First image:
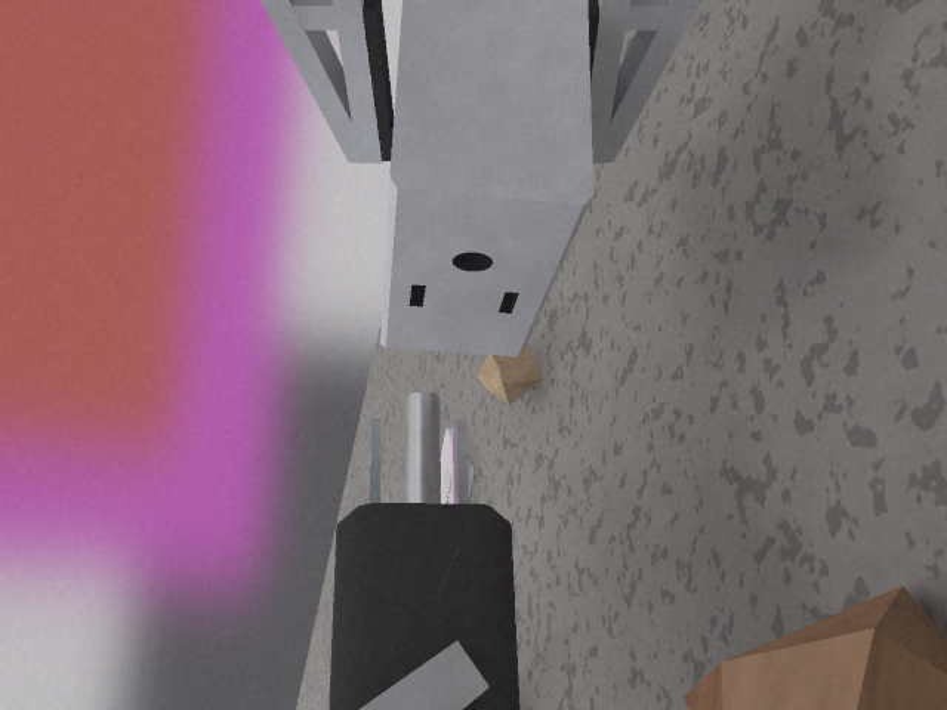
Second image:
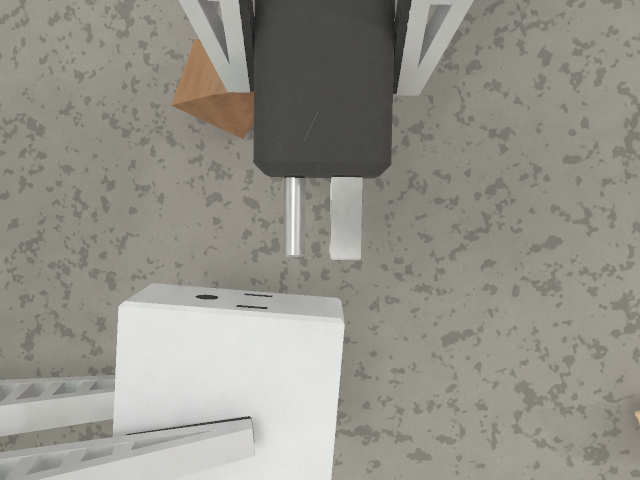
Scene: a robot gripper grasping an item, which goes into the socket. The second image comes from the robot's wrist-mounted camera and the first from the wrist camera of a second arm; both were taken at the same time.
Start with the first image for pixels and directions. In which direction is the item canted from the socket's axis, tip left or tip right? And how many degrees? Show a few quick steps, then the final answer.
Tip at (420, 411)
30 mm back along its center line: (420, 620)
If it were straight, that would be at (409, 622)
The difference has a component of 11.3 px right
At about 7.49 px/mm, that's 11.3 / 7.49 = 1.5 mm
Its back end leans asin(1.5 / 30) = 3° that way, so its tip points left
So: Left, 3°
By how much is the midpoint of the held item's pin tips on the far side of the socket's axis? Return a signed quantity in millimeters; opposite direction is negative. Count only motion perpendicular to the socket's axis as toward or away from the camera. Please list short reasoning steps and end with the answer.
The first image: tip at (420, 411), socket at (467, 282)
The second image: tip at (320, 256), socket at (232, 299)
Let g be the gap along the axis, d the offset away from the first image's camera, and s the offset to the right in the first image
s ≈ -5.8 mm
In the first image it looks 19.1 mm out along the axis: 0.89 g + 0.45 d + 0.01 s = 19.1
In the second image it looks 18.3 mm across the axis (right is positive): 1.0 d + 0.06 s = 18.3
Solving: g = 12.1 mm, d = 18.6 mm
So: 18.6
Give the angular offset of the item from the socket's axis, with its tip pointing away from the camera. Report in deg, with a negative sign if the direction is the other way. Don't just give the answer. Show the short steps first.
Tip at (420, 411)
30 mm back along its center line: (420, 620)
If it were straight, that would be at (409, 622)
The difference has a component of 1.4 px toward the camera
At about 0.78 px/mm, that's 1.4 / 0.78 = 1.8 mm
Its back end leans asin(1.8 / 30) = 3° that way, so its tip points away from the camera
So: 3
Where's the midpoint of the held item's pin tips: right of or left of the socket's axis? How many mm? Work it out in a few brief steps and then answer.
Tip at (420, 411), socket at (467, 282)
Gap along the axis ≈ 11.9 mm
Pushed straight in, it lands at (424, 337)
Its miss has a component of 40.8 px left
Scale that way ≈ 7.0 px/mm
Offset = 40.8 / 7.0 = 5.8 mm
So: Left, 5.8 mm
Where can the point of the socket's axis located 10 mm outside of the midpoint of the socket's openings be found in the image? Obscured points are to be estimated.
(465, 352)
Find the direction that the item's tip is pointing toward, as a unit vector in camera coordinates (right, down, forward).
[-0.03, -0.90, 0.43]
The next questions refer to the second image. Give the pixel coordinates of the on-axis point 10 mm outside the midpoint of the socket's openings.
(235, 255)
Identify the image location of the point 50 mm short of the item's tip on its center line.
(324, 22)
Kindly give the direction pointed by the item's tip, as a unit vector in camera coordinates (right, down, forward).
[-0.02, 1.00, 0.07]
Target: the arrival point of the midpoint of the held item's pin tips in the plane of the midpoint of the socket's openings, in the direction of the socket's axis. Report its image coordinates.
(316, 310)
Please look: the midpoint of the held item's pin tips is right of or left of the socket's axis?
Right
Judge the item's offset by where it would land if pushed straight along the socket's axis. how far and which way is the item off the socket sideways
18.8 mm right
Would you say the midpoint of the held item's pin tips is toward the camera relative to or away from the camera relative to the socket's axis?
Toward
